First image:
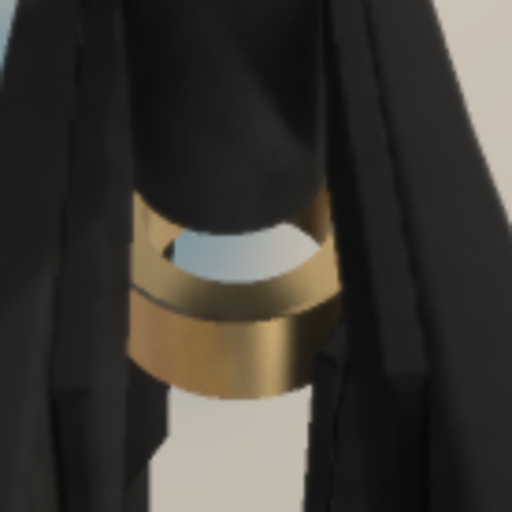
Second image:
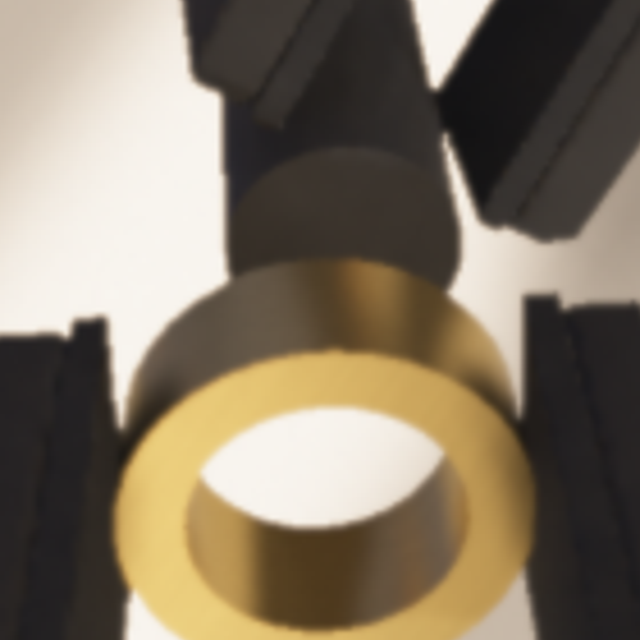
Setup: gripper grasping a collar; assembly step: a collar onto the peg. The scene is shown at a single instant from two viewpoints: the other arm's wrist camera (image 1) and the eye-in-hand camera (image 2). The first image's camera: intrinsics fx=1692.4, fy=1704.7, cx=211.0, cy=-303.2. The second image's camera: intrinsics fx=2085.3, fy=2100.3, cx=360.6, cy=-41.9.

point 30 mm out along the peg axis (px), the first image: (241, 450)
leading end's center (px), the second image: (319, 420)
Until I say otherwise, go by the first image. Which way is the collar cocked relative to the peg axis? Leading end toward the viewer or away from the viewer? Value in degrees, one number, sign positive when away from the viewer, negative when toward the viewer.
-0.7
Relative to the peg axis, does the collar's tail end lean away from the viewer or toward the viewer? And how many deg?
0.7° away
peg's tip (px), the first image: (229, 161)
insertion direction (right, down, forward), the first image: [-0.04, -0.88, -0.46]
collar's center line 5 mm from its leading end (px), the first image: (240, 254)
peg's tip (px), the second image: (344, 251)
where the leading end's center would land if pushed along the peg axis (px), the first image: (234, 113)
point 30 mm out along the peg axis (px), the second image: (390, 631)
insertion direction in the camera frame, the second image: [-0.08, -0.44, 0.89]
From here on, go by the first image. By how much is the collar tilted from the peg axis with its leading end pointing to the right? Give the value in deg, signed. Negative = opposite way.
0.0
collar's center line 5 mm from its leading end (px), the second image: (324, 482)
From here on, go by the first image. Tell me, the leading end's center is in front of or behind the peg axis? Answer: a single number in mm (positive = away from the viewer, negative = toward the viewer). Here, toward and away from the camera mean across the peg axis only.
5.0
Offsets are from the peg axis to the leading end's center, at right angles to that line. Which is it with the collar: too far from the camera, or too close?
Too far from the camera, 5.0 mm.
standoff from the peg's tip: 9.2 mm
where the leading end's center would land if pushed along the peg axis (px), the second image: (310, 319)
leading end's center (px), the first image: (238, 207)
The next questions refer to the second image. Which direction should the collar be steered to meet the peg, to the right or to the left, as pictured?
It should be steered to the right.
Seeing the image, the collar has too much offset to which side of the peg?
The left
